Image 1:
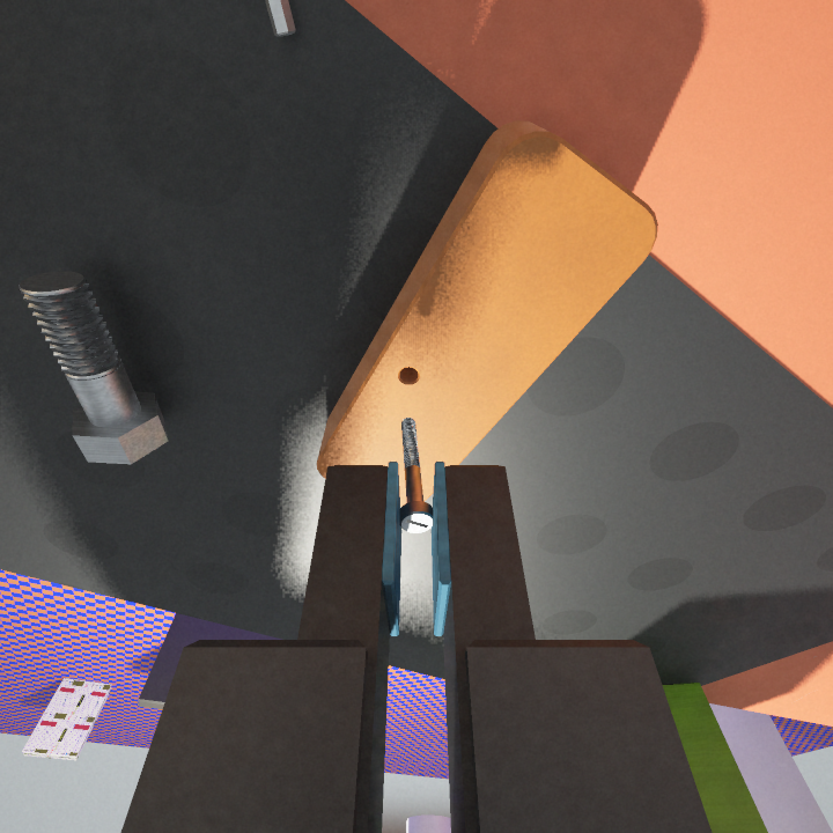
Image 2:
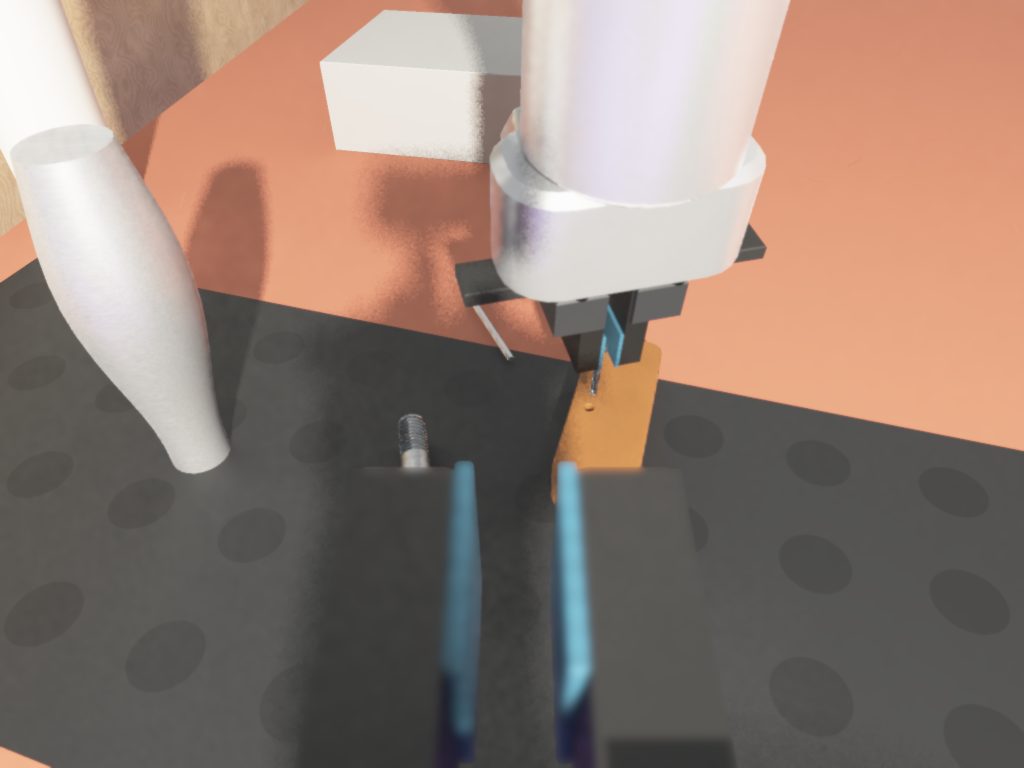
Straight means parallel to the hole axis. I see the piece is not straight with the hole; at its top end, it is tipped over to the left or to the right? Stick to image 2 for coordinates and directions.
It is tipped to the right.
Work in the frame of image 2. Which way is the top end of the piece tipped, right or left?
It's tipped right.
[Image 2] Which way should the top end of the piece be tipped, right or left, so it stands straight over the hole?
It should be tipped left.
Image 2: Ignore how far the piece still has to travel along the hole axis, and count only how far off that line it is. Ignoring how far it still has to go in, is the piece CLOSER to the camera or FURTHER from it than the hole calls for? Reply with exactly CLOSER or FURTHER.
CLOSER
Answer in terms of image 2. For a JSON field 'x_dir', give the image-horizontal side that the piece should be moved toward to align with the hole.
left
